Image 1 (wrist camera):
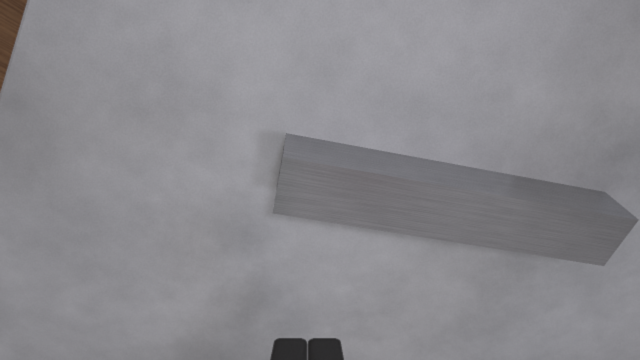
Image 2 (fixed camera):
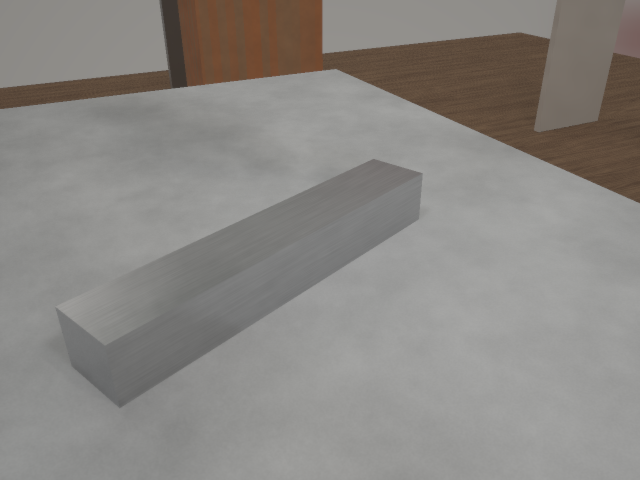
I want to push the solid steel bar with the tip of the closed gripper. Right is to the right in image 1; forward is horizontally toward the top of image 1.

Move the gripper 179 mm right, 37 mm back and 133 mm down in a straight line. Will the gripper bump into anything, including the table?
Yes
